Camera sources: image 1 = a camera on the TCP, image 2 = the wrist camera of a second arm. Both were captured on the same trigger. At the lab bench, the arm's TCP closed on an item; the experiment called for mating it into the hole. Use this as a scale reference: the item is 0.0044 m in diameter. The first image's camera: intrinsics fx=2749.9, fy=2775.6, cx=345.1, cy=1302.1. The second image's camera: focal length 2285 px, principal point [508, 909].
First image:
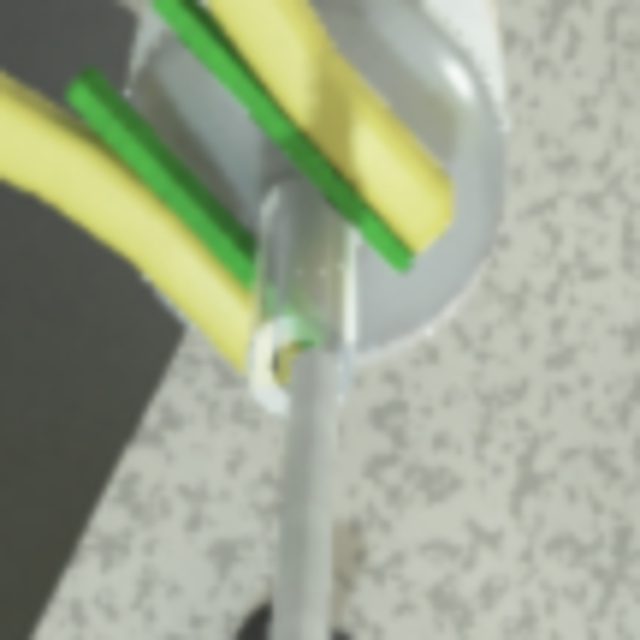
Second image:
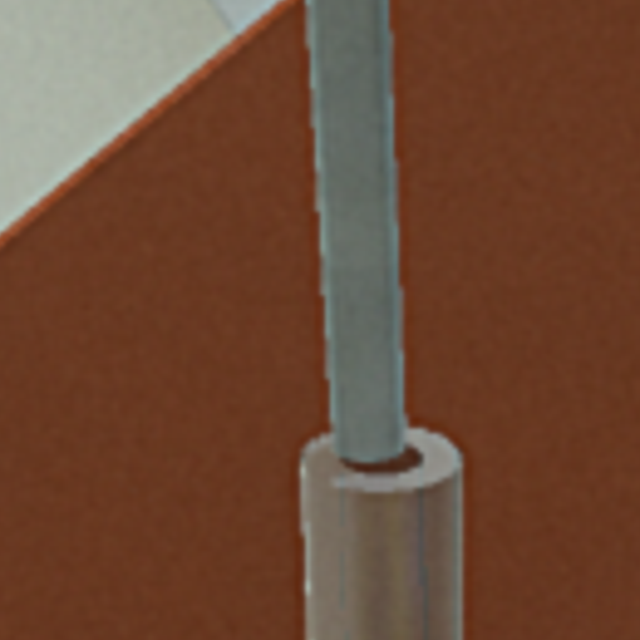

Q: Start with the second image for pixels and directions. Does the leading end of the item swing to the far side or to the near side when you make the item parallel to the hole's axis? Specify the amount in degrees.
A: Near side, 1 degree
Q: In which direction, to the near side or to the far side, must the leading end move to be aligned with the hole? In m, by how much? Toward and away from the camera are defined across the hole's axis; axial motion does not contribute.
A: Near side, 0.0012 m
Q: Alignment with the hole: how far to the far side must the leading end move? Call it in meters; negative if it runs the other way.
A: -0.0012
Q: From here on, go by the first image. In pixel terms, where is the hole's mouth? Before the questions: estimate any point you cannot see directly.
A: [299, 368]
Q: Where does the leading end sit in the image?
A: [314, 372]
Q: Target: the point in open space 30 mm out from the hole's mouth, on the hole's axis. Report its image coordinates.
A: [288, 533]
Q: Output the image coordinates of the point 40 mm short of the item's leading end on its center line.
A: [302, 586]
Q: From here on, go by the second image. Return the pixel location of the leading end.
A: [369, 446]
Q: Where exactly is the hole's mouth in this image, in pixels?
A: [381, 457]
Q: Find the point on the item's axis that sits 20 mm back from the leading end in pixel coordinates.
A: [352, 105]
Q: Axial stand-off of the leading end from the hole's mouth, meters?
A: 0.0002 m
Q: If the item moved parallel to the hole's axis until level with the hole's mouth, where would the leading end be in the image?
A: [369, 449]
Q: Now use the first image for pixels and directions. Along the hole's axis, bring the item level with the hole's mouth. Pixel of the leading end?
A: [314, 371]
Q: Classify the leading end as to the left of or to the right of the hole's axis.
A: Right
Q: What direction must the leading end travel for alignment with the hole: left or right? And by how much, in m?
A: Left, 0.0014 m
